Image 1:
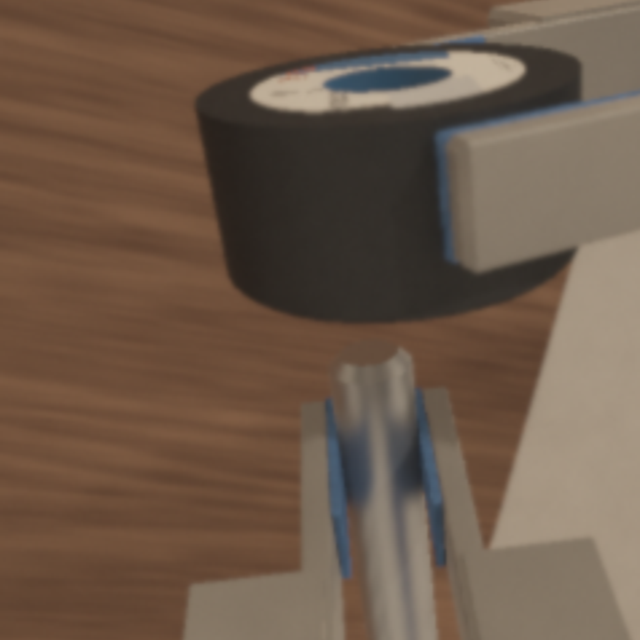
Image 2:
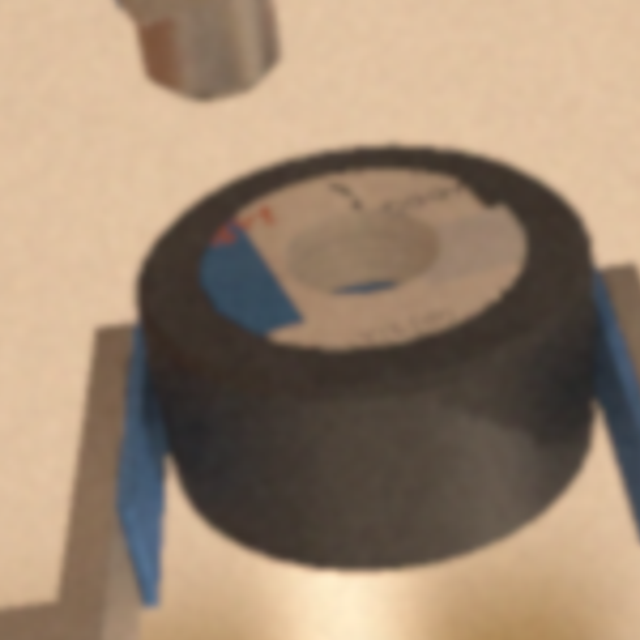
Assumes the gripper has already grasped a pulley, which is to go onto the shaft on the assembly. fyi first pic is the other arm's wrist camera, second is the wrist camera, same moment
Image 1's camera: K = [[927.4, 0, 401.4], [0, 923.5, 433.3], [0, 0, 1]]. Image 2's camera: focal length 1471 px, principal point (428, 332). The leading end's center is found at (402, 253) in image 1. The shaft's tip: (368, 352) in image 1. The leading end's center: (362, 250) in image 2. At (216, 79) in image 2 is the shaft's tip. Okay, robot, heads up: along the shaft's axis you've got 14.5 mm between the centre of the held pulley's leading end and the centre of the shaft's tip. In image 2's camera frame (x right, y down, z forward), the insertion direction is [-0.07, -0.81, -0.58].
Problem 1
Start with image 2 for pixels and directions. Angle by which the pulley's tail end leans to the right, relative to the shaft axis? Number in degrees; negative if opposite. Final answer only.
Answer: 0
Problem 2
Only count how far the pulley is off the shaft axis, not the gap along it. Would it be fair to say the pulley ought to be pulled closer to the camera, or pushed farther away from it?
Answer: pushed
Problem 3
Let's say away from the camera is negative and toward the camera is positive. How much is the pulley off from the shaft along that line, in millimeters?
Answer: +2.4 mm
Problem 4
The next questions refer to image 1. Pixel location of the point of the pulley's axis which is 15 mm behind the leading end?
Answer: (389, 99)
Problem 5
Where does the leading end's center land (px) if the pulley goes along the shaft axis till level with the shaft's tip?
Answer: (414, 379)
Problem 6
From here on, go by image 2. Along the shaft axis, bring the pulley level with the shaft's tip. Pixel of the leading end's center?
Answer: (341, 77)
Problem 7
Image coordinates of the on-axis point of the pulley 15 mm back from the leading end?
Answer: (380, 403)
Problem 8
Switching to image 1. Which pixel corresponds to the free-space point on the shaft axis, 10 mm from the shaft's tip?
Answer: (358, 271)
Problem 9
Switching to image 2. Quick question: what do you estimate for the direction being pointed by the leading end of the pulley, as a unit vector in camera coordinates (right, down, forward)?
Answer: [-0.07, -0.81, -0.58]
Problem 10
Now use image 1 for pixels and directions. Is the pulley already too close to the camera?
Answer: Yes
